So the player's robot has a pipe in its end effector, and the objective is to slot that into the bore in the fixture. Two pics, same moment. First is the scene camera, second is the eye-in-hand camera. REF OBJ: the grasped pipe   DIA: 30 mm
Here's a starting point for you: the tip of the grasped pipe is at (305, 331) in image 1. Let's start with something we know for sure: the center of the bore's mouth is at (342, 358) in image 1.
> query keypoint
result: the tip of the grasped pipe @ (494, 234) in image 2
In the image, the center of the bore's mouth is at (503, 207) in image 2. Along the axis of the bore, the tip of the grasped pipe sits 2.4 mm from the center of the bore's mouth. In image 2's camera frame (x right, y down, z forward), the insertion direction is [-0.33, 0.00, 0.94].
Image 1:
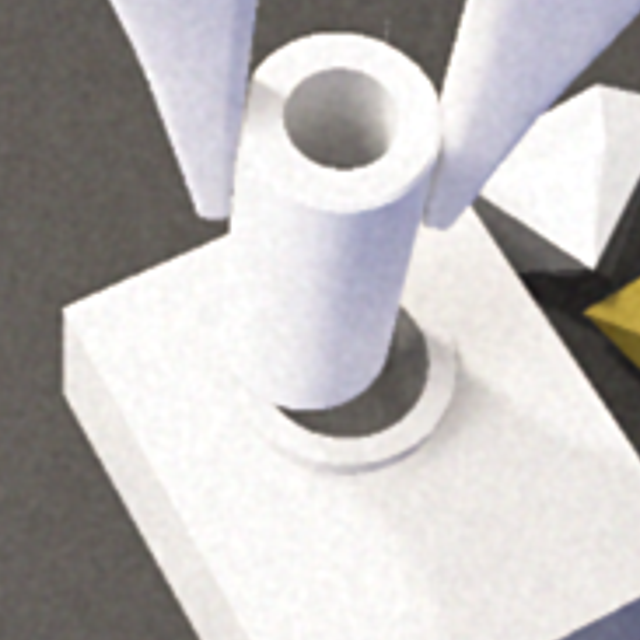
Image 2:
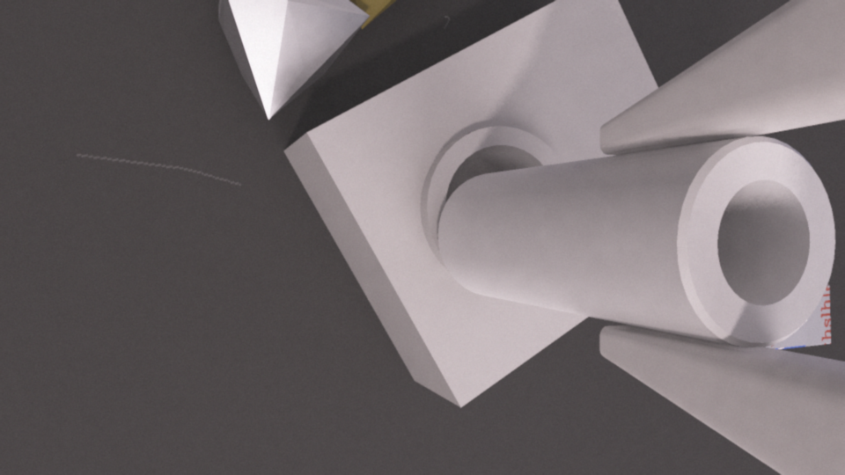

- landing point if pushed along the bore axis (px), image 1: (304, 337)
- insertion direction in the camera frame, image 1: [-0.04, 0.48, 0.88]

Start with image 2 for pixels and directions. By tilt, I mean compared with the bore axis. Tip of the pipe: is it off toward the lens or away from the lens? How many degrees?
Toward the lens, 3°
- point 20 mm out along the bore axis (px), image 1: (354, 307)
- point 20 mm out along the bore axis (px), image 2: (544, 203)

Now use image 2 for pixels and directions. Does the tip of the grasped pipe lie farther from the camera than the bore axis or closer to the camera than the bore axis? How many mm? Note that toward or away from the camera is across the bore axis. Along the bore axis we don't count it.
closer, 4.2 mm

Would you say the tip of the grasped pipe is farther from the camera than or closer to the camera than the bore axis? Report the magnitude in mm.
closer, 4.2 mm
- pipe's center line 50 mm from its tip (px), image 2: (630, 238)
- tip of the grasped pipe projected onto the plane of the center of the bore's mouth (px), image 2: (489, 234)
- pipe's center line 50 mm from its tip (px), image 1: (327, 205)

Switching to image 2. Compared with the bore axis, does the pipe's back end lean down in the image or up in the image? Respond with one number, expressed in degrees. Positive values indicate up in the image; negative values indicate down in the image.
-1

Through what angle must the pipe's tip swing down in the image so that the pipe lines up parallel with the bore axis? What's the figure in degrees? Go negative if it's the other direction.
1

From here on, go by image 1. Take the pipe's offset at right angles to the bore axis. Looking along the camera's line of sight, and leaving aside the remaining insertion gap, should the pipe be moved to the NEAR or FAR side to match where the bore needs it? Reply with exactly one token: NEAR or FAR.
NEAR

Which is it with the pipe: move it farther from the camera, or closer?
Move it closer to the camera, 2.5 mm.

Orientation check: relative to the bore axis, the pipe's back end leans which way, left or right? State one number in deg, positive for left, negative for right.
1
